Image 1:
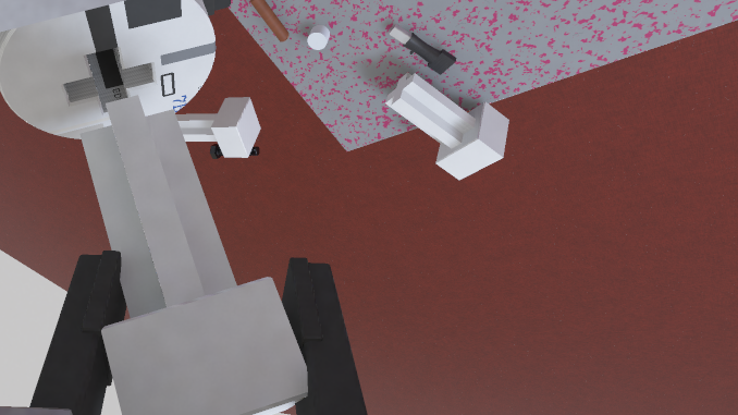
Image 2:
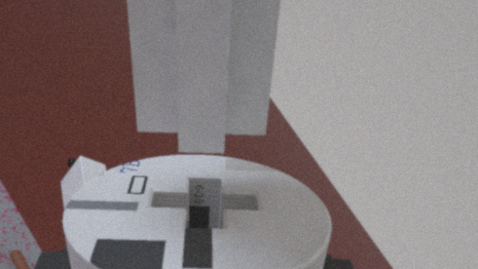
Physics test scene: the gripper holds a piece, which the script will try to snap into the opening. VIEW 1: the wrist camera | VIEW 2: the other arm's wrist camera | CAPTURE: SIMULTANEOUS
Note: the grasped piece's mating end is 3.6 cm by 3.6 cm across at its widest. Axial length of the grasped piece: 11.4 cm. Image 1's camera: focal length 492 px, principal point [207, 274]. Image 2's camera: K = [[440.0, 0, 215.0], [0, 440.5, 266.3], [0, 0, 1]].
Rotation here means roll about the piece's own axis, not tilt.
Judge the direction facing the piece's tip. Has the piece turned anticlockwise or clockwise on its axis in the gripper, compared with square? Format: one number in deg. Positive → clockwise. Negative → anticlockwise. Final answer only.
1.2

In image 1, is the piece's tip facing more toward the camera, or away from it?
Away

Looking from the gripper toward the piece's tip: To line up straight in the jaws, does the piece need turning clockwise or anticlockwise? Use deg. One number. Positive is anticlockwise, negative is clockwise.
-1.2
